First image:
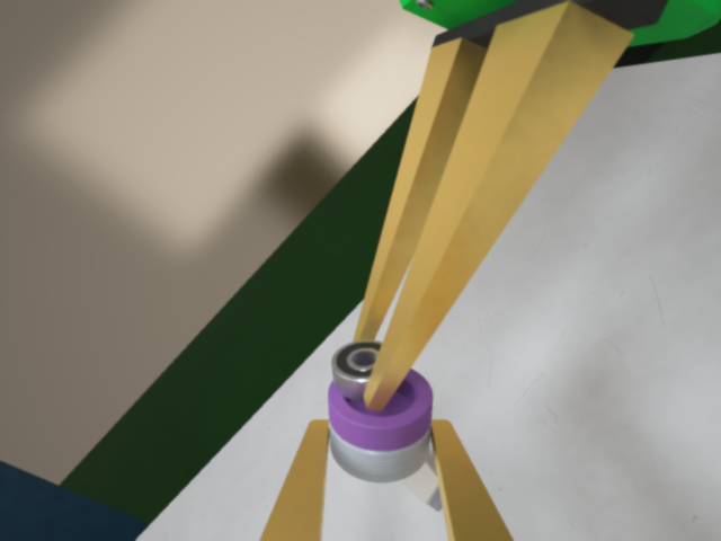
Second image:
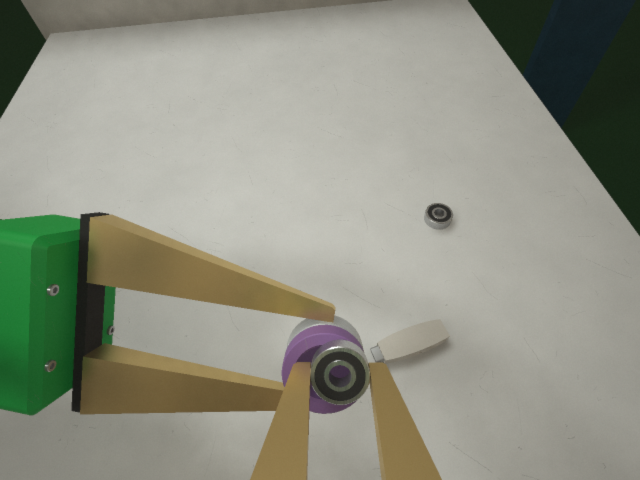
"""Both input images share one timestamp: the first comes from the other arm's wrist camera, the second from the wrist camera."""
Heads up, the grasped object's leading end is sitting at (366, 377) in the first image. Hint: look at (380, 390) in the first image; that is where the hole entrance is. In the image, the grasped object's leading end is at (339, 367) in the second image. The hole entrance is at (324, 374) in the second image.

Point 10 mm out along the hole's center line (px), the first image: (380, 365)
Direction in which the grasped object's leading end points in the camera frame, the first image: [0.08, 0.90, 0.42]
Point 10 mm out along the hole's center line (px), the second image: (325, 387)
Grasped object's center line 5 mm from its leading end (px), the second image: (339, 372)
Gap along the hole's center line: 1.3 mm
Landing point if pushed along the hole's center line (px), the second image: (339, 365)
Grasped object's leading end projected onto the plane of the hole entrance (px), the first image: (366, 380)
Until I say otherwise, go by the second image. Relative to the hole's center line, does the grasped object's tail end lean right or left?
Left
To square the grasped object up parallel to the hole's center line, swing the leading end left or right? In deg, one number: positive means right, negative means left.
-2
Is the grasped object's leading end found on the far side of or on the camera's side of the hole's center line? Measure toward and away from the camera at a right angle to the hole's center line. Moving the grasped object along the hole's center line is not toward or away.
Camera's side
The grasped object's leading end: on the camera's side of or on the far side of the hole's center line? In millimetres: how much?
Camera's side, 3.5 mm
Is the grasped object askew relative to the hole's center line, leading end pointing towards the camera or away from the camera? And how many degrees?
Away, 4 degrees
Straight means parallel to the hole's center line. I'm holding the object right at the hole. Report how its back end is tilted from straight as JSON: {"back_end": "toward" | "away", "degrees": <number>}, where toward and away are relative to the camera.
{"back_end": "toward", "degrees": 4}
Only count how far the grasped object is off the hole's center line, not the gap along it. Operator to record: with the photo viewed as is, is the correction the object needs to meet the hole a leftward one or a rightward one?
Leftward
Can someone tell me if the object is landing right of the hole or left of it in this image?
It's landing right of it.
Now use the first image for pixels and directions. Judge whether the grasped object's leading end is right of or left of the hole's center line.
Left
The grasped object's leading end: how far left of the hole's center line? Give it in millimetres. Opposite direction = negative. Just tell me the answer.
4.8
